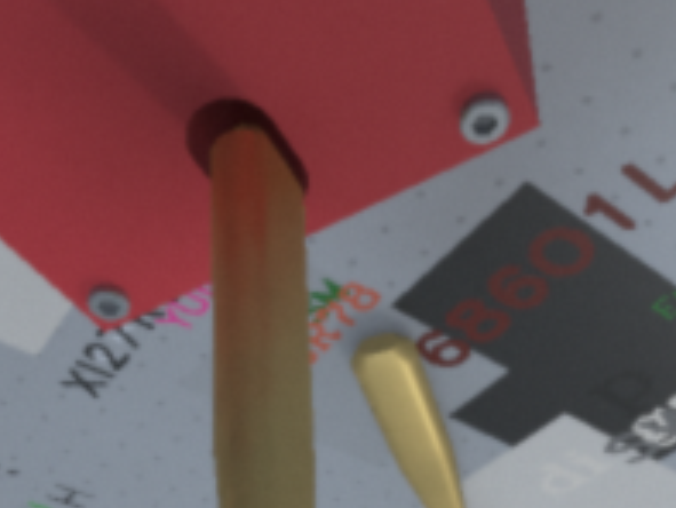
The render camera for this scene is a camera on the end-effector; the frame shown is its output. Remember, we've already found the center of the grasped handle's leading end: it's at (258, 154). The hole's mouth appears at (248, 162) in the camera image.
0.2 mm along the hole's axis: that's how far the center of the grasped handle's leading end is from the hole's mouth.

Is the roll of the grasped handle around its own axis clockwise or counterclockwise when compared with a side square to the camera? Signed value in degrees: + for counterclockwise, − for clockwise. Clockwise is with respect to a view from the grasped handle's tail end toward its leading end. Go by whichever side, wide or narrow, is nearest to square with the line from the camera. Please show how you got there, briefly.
Across its leading end, its midline runs from (242, 162) to (273, 146)
Square to the camera, that would run from (239, 154) to (276, 154)
So it's rolled about 32° counterclockwise
Answer: 32

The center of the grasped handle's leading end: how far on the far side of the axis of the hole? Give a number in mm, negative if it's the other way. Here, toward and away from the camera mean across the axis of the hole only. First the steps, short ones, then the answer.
Leading end at (258, 154), hole at (248, 162)
Gap along the axis ≈ 0.2 mm
Pushed straight in, it lands at (257, 153)
Its miss has a component of 8.9 px closer to the camera
Scale that way ≈ 6.63 px/mm
Offset = 8.9 / 6.63 = 1.3 mm
Answer: -1.3

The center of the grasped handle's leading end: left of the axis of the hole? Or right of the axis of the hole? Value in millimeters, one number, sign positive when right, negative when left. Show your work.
Leading end at (258, 154), hole at (248, 162)
Gap along the axis ≈ 0.2 mm
Pushed straight in, it lands at (257, 153)
Its miss has a component of 9.5 px right
Scale that way ≈ 7.75 px/mm
Offset = 9.5 / 7.75 = 1.2 mm
Answer: 1.2

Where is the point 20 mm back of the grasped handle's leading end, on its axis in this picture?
(261, 281)

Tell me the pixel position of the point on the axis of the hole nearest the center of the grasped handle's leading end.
(248, 163)
